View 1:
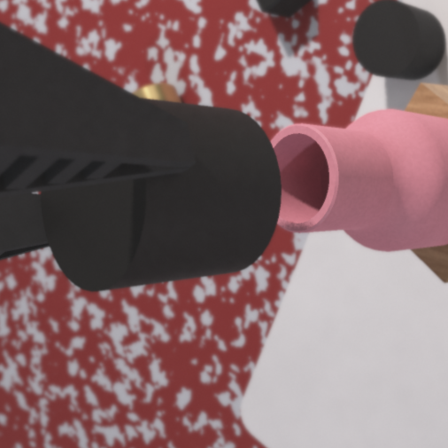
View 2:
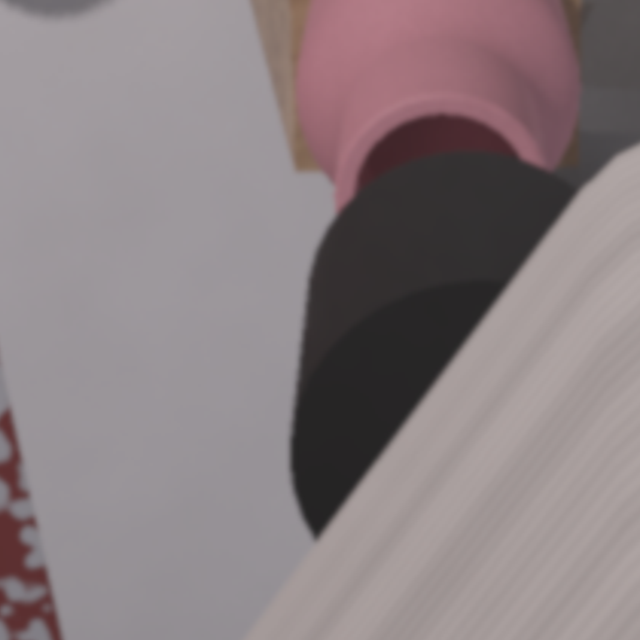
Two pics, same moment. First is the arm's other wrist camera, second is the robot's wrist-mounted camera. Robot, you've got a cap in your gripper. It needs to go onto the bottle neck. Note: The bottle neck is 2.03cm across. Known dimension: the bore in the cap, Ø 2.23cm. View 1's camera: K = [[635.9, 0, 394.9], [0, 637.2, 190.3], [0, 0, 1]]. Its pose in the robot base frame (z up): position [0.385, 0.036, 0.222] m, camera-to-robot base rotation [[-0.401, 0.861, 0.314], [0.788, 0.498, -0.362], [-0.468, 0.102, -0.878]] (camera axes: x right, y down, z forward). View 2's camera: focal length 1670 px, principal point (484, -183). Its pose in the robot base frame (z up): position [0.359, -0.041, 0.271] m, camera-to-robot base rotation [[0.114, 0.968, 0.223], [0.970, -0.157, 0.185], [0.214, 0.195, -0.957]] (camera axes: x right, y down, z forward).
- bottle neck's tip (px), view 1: (295, 178)
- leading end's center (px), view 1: (225, 190)
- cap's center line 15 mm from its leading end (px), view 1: (141, 191)
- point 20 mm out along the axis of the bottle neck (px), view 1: (206, 176)
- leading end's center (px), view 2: (466, 297)
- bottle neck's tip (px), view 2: (442, 196)
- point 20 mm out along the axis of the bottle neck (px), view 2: (446, 299)
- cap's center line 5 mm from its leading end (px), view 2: (468, 327)
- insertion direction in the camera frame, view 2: [-0.04, -0.20, 0.98]
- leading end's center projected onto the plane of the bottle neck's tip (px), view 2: (460, 213)
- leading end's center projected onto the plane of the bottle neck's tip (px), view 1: (297, 191)

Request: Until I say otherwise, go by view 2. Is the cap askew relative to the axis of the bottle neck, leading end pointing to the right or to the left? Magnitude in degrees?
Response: 0 deg

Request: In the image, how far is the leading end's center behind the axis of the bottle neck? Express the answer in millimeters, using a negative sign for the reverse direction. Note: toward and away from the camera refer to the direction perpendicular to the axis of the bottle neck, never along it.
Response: 1.7

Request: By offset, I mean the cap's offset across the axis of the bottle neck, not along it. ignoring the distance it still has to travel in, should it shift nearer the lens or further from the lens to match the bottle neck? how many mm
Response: nearer the lens, 1.7 mm
